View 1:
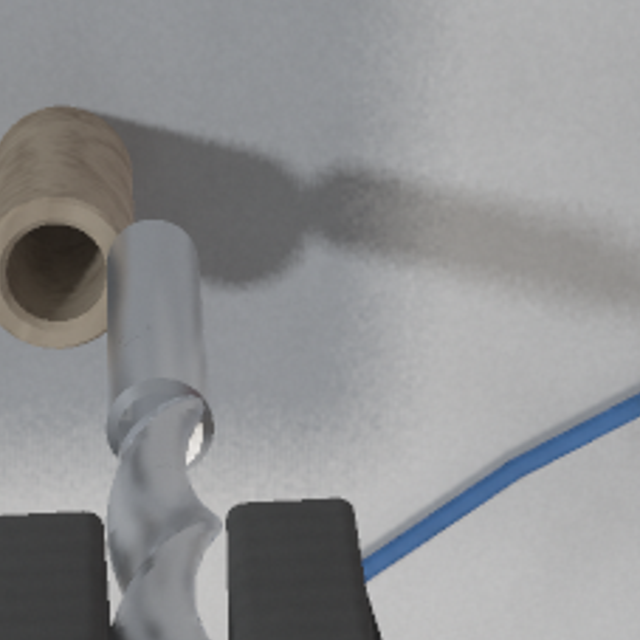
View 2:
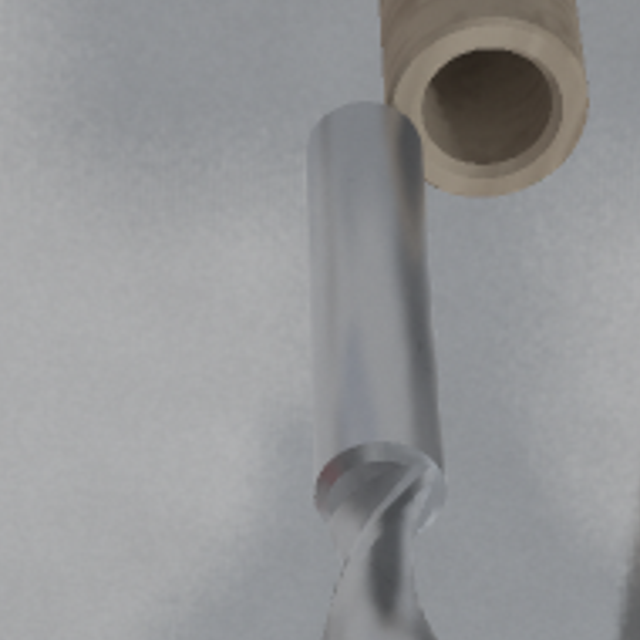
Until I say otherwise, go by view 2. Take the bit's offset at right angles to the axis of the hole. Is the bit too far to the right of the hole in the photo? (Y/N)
N
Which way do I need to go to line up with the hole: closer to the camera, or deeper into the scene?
Closer to the camera.
